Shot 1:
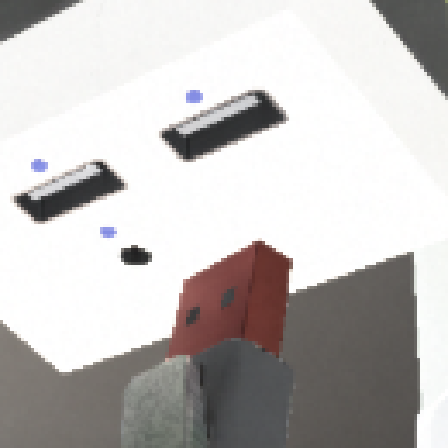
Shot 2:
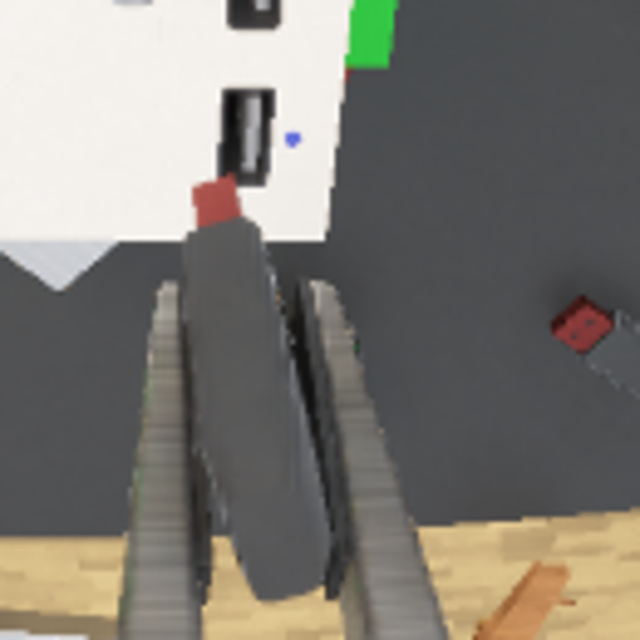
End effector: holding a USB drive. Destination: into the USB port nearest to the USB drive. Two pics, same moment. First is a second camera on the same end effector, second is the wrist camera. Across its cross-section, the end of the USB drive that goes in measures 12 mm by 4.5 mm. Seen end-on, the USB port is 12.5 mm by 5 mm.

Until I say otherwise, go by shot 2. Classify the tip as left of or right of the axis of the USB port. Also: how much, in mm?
Left, 3.2 mm
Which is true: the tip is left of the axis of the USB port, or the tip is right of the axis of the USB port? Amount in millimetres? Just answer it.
Left, 3.2 mm
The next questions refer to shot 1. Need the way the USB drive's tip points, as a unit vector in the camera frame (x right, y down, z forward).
[0.24, -0.73, 0.64]
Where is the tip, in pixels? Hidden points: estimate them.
[236, 269]
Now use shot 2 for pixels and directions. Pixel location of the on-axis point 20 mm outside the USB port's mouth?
[260, 247]
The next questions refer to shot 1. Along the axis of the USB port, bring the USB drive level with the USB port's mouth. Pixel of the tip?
[239, 144]
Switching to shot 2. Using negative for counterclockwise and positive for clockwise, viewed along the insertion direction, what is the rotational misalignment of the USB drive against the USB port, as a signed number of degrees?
-17°
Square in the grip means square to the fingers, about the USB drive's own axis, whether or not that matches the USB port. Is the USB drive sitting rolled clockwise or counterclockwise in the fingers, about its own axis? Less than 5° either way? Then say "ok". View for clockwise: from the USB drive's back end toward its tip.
Counterclockwise
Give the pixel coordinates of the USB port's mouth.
[245, 137]
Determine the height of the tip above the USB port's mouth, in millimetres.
16.9 mm
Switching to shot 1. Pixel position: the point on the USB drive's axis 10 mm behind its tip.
[221, 356]
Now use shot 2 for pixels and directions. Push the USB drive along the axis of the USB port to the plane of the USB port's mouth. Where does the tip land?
[216, 137]
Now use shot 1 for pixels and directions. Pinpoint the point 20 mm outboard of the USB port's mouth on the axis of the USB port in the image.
[217, 276]
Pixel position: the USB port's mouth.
[222, 126]
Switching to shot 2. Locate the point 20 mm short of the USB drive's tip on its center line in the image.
[243, 334]
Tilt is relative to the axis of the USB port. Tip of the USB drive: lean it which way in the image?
Right
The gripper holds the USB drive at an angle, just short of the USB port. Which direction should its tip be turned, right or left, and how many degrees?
Right, 2 degrees
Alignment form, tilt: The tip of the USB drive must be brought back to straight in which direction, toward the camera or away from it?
The tip must be brought back 9° toward the camera.
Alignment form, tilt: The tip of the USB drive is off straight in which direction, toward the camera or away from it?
The tip is off straight by 9° away from the camera.
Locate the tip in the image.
[226, 229]
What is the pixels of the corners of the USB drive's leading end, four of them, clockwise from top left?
[189, 184], [233, 172], [261, 272], [219, 283]
